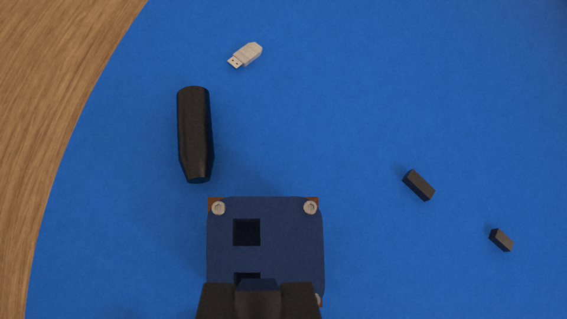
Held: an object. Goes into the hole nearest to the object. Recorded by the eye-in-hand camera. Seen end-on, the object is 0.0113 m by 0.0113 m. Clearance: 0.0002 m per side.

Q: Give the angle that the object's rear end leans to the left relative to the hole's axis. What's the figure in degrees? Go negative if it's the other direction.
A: 0
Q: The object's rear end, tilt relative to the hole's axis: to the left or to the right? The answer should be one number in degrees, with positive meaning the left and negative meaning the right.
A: 0
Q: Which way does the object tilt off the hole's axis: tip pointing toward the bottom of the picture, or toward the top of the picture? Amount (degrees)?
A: 0 degrees
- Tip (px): [258, 294]
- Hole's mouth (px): [247, 285]
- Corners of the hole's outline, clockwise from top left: [233, 272], [260, 272], [261, 298], [234, 298]
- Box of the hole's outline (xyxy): [233, 272, 261, 298]
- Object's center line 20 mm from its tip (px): [258, 304]
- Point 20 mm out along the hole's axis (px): [244, 292]
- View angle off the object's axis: 9 degrees
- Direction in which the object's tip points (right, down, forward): [-0.08, 0.31, 0.95]
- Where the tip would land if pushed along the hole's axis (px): [258, 285]
